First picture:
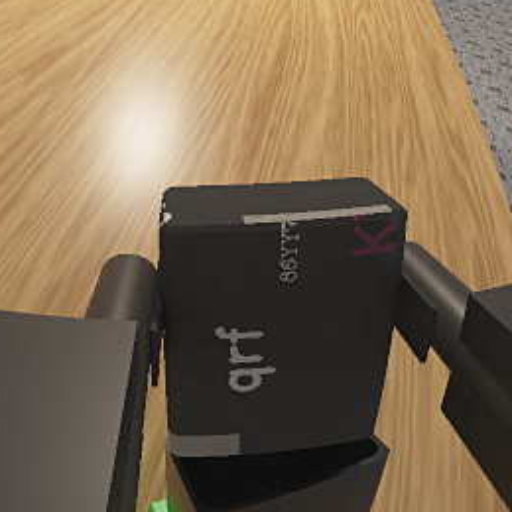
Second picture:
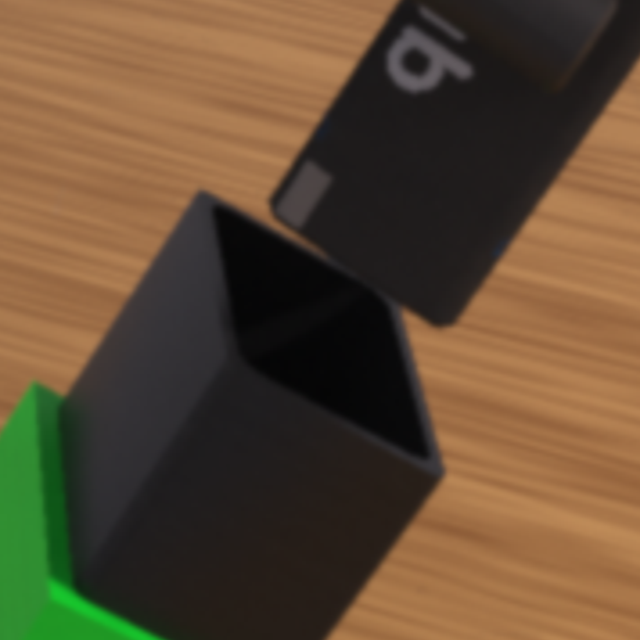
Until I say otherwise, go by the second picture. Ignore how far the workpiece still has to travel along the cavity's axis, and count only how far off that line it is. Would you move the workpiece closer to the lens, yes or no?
Yes
